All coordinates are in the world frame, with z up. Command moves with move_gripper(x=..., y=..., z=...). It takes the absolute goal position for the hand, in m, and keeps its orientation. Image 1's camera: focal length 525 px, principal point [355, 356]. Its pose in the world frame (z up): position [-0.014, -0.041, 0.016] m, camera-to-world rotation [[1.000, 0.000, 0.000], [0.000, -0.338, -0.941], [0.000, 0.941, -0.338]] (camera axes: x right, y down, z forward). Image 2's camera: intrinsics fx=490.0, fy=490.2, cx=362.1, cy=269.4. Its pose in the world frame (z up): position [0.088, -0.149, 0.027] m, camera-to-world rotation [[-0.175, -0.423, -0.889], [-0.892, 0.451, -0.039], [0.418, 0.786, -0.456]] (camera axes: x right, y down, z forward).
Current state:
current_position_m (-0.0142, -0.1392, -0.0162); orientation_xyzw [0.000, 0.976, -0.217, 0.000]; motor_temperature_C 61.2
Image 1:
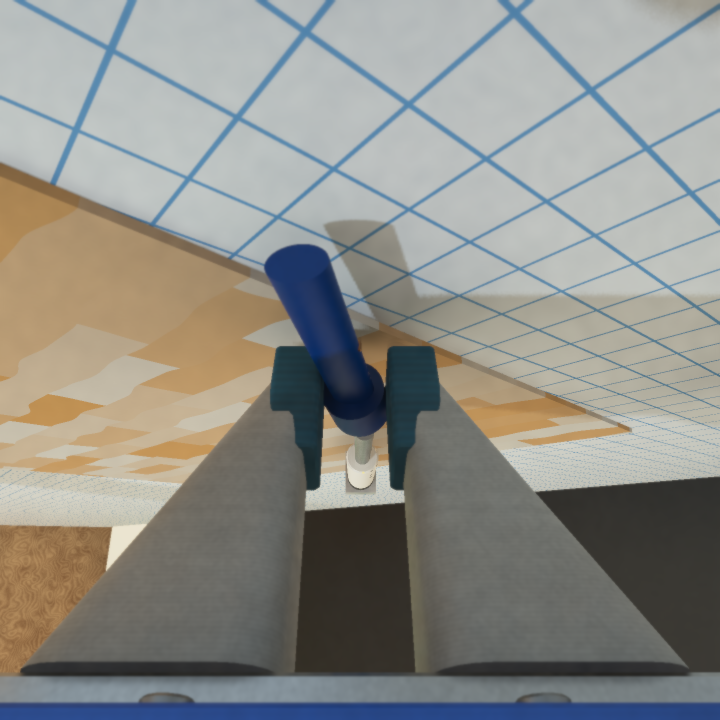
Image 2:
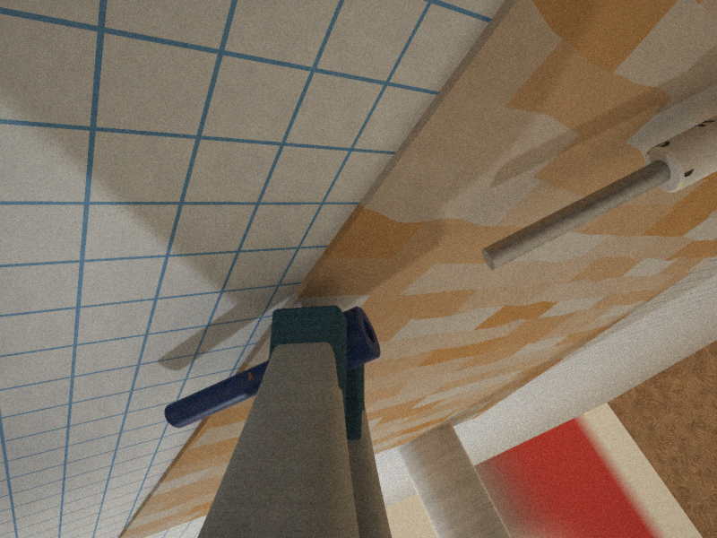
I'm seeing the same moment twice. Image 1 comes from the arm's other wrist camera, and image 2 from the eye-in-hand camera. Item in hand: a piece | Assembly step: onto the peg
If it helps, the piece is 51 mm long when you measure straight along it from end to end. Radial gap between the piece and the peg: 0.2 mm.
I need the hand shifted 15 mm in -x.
move_gripper(x=-0.0292, y=-0.1392, z=-0.0162)
